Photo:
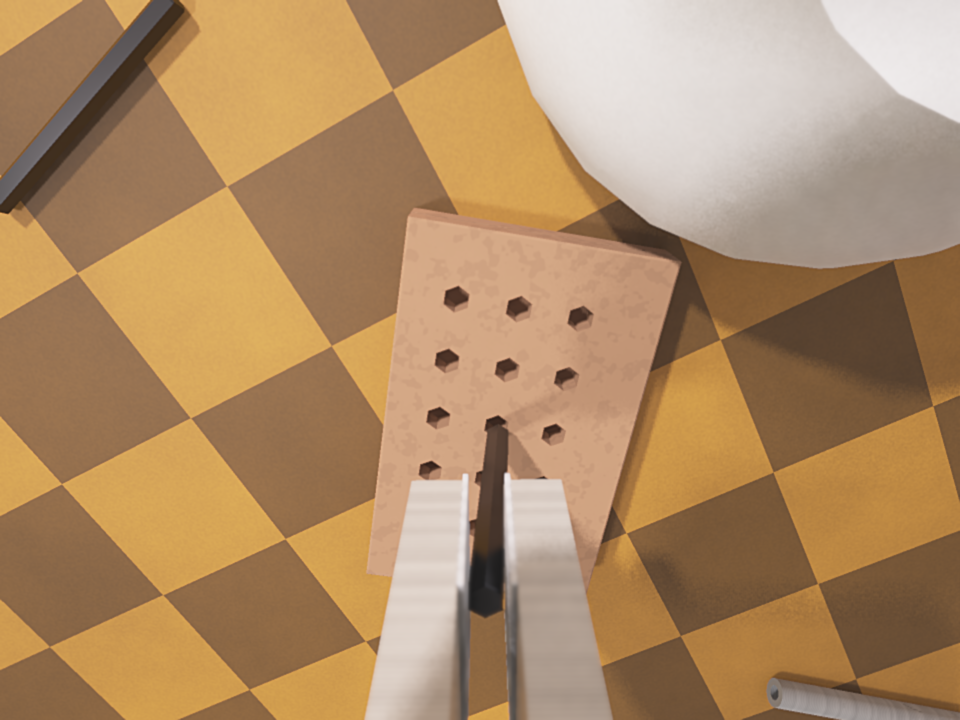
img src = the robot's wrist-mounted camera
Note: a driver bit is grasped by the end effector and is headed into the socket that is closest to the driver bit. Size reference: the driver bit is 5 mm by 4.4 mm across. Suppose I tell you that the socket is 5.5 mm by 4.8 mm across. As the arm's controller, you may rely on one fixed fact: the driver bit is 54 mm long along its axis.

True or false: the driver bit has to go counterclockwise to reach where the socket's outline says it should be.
False.
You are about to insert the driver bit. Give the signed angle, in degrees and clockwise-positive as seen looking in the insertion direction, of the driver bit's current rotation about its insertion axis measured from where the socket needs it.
-10°
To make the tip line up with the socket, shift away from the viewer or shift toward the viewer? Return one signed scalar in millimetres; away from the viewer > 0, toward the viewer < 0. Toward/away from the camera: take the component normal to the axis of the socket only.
-0.5
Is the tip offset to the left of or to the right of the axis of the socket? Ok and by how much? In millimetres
0.3 mm right
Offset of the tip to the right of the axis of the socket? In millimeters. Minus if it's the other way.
0.3
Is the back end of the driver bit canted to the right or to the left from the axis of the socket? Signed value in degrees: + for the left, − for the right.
3
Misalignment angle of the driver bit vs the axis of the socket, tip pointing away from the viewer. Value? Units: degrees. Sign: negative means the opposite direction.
7
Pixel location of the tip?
(498, 435)
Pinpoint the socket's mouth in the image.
(496, 426)
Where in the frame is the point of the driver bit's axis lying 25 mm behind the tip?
(493, 490)
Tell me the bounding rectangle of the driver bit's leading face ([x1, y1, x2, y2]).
[487, 424, 508, 445]
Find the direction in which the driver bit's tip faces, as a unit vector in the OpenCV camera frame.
[0.04, -0.25, 0.97]
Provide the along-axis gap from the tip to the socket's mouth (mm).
2.8
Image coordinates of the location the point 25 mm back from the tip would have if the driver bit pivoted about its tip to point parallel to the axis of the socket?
(501, 507)
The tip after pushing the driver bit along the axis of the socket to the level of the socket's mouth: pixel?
(497, 428)
